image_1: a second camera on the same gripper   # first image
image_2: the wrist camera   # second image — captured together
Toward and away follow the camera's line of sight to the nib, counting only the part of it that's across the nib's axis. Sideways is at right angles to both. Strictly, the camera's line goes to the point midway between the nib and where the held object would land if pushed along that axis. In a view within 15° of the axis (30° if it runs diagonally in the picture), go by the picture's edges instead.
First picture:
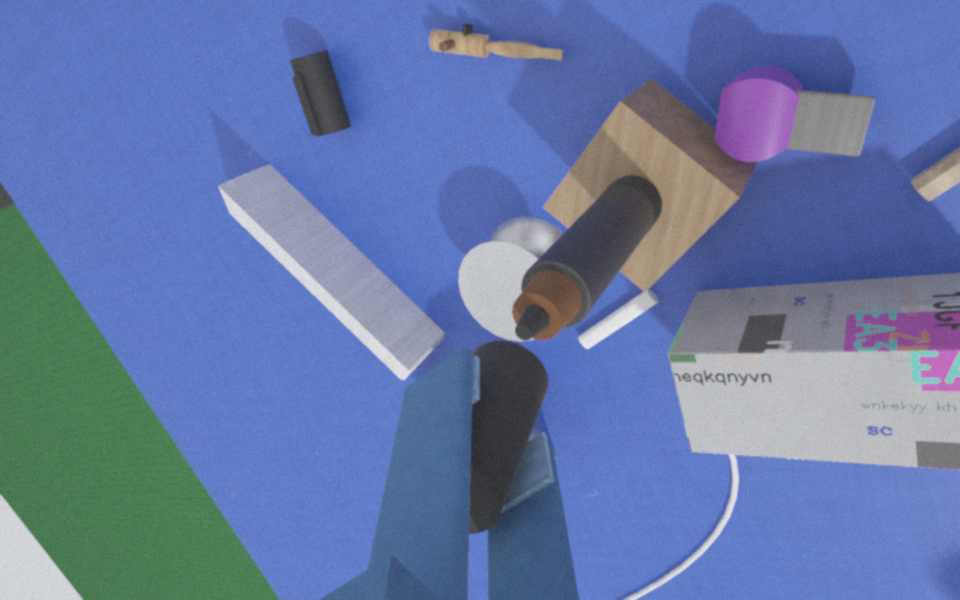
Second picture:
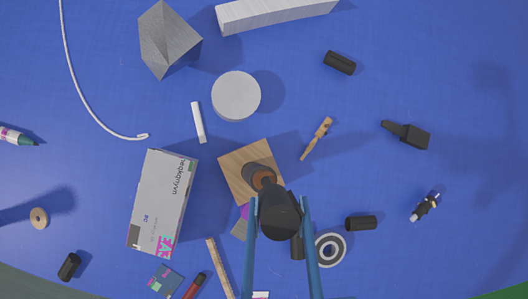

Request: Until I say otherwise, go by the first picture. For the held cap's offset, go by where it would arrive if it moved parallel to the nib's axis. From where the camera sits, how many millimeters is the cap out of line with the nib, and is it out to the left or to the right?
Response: 3.6 mm, to the right
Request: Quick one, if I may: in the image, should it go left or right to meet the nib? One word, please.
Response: left
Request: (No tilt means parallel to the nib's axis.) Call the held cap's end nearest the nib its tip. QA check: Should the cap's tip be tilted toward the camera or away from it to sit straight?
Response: The tip should be tilted 6° toward the camera.
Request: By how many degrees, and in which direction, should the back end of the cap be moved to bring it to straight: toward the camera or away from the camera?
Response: 6°, away from the camera
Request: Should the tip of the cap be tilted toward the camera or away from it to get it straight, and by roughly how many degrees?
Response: Toward the camera, 6°
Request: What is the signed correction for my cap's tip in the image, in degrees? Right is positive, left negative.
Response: 8°
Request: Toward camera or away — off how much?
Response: 5.8 mm toward the camera.
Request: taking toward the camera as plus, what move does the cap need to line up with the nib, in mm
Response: -5.8 mm
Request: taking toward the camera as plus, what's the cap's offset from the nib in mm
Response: +5.8 mm
